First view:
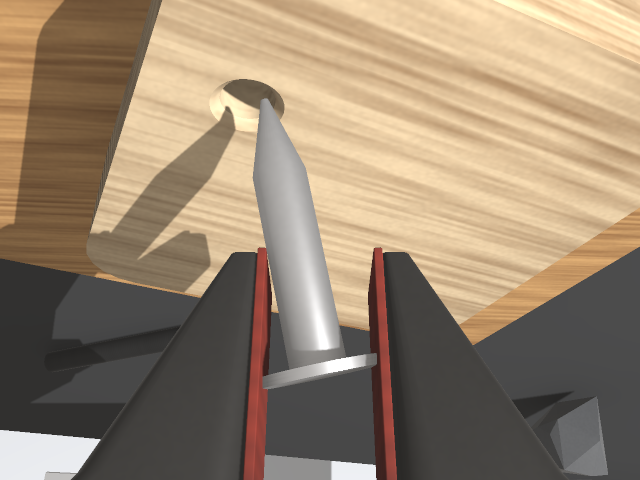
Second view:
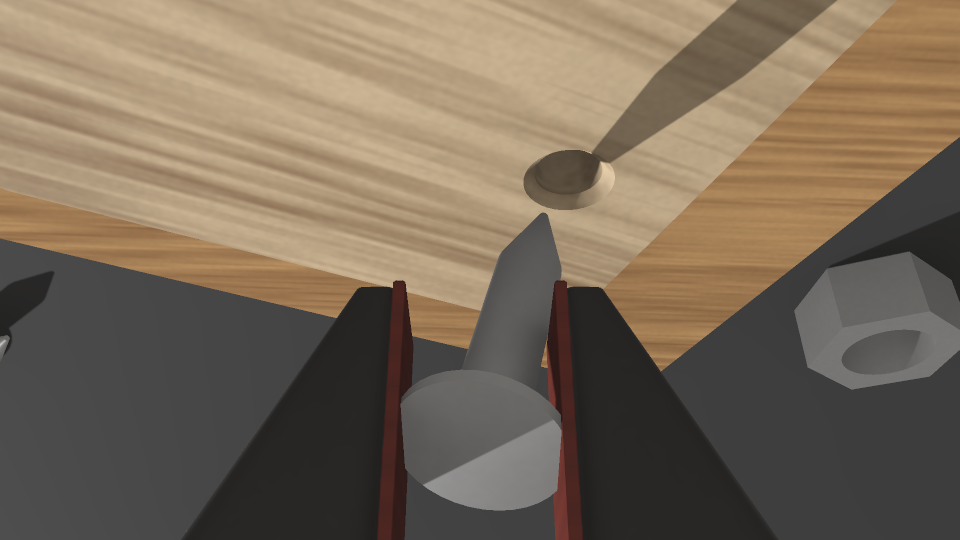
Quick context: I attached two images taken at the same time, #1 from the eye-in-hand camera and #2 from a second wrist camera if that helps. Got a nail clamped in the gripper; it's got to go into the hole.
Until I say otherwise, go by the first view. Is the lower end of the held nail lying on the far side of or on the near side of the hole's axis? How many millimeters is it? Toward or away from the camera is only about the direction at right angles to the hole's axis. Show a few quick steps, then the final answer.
The first view: tip at (264, 100), hole at (247, 106)
The second view: tip at (543, 216), hole at (568, 181)
Let g be the gap along the axis, d the offset away from the first view's camera, and s the offset to the right in the first view
s ≈ 1.8 mm
In the first view it looks -0.8 mm out along the axis: 0.73 g + 0.68 d - 0.01 s = -0.8
In the second view it looks 3.0 mm out along the axis: 0.76 g - 0.63 d - 0.17 s = 3.0
Solving: g = 1.8 mm, d = -3.1 mm
Answer: near side, 3.1 mm
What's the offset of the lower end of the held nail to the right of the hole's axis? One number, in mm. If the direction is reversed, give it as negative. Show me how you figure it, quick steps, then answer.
Tip at (264, 100), hole at (247, 106)
Gap along the axis ≈ 1.8 mm
Pushed straight in, it lands at (265, 88)
Its miss has a component of 16.8 px right
Scale that way ≈ 9.23 px/mm
Offset = 16.8 / 9.23 = 1.8 mm
Answer: 1.8
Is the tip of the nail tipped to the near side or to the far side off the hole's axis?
near side
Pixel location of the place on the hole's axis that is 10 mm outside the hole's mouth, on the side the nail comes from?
(241, 178)
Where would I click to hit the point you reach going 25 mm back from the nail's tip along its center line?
(311, 333)
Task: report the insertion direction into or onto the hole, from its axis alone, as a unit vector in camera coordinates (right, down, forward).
[0.00, -0.85, 0.53]
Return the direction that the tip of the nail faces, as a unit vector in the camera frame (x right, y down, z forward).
[-0.20, -0.95, 0.23]
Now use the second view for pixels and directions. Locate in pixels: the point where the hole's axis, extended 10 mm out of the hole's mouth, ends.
(575, 270)
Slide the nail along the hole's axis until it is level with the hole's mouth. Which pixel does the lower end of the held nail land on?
(542, 201)
